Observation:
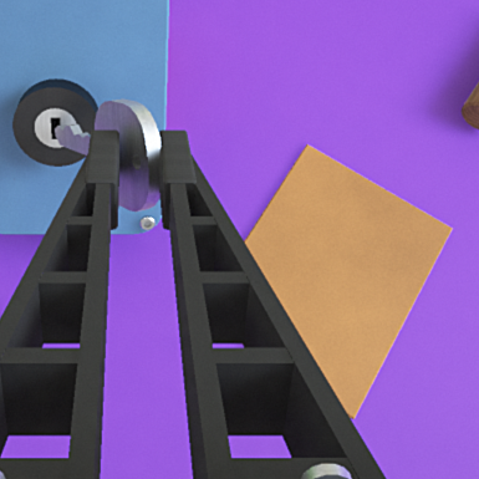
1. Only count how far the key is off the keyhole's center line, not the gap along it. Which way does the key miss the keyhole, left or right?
right

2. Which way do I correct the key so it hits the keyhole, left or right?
left

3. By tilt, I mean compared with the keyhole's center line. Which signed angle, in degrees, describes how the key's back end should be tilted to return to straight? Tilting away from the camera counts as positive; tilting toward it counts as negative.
+22°

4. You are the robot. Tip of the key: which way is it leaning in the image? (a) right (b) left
b

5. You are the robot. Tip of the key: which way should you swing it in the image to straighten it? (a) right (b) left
a

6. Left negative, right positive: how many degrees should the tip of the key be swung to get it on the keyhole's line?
25°
